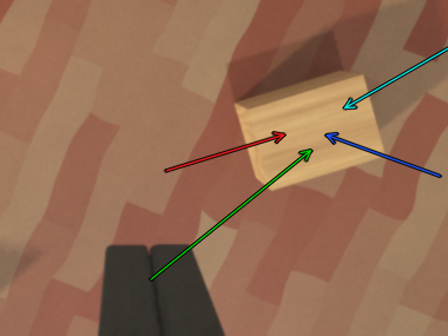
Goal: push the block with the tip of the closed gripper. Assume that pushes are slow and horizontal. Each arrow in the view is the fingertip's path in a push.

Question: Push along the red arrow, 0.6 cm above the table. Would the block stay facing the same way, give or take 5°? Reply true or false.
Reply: true
